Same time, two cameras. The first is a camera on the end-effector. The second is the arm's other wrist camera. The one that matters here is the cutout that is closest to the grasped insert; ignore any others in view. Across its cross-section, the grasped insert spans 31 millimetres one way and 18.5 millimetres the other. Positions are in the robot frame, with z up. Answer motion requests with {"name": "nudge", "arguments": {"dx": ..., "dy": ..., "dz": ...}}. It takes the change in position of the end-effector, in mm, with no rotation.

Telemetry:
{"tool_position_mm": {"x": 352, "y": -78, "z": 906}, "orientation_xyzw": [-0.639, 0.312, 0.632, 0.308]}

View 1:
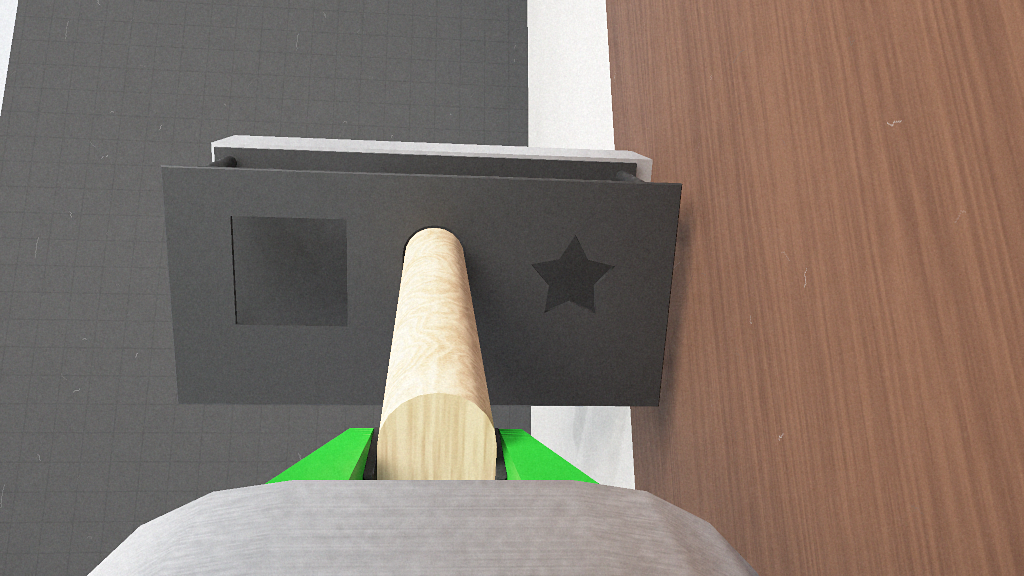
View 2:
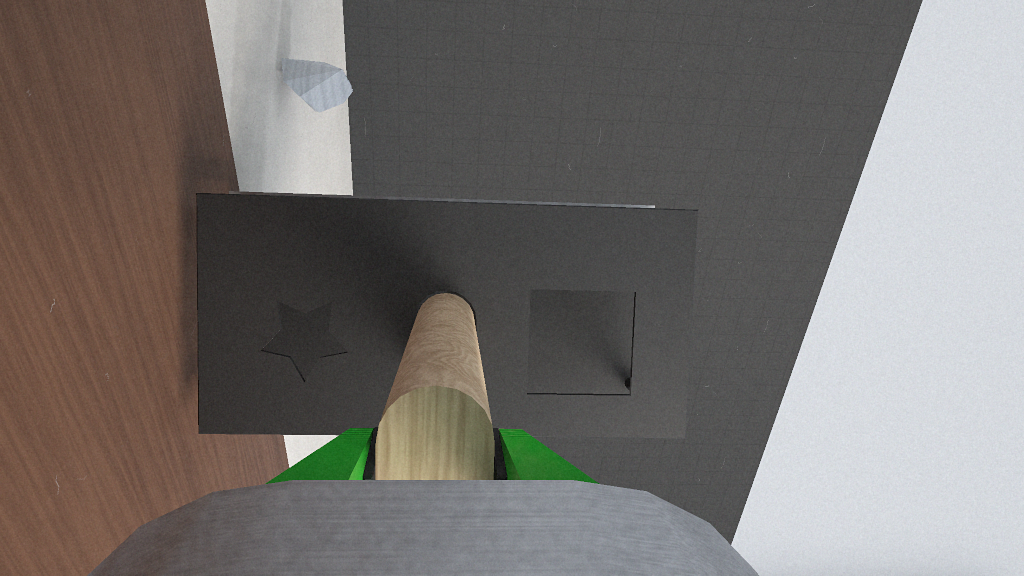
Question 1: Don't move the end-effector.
{"name": "nudge", "arguments": {"dx": 0, "dy": 0, "dz": 0}}
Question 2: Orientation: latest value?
[-0.639, 0.312, 0.632, 0.308]
